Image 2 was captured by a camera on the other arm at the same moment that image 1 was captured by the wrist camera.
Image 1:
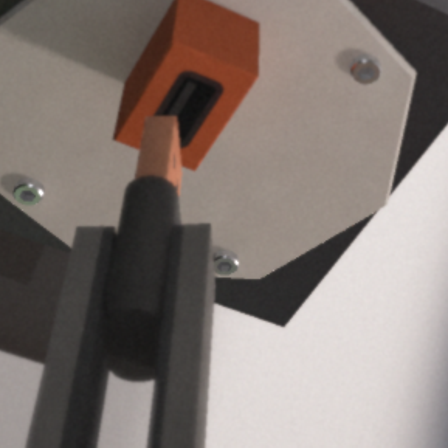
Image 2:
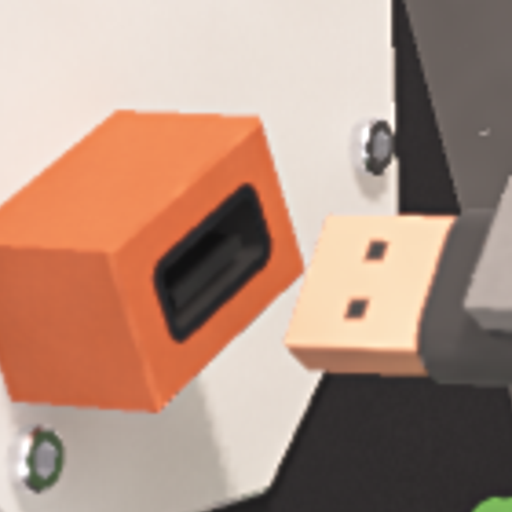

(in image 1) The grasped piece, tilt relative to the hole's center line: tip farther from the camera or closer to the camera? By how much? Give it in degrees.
Closer, 2 deg
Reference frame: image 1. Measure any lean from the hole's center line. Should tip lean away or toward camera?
away
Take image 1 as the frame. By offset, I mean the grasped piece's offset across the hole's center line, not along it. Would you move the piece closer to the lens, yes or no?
No
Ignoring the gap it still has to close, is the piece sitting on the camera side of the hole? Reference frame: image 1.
Yes
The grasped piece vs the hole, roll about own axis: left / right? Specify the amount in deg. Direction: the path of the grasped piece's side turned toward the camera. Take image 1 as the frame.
Left, 29 deg
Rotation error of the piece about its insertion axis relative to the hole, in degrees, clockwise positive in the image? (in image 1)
-29
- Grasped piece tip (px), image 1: [164, 145]
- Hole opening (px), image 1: [184, 110]
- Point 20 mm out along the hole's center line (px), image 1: [172, 208]
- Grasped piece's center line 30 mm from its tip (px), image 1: [136, 331]
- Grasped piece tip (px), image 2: [316, 292]
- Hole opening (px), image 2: [213, 262]
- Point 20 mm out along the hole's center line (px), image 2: [431, 274]
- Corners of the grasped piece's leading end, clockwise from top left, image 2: [325, 213], [351, 242], [307, 372], [280, 344]
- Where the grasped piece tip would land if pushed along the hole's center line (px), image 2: [222, 286]
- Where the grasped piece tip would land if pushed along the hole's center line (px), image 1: [169, 105]
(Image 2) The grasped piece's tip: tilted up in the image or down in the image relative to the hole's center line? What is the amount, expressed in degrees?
Down, 2 deg
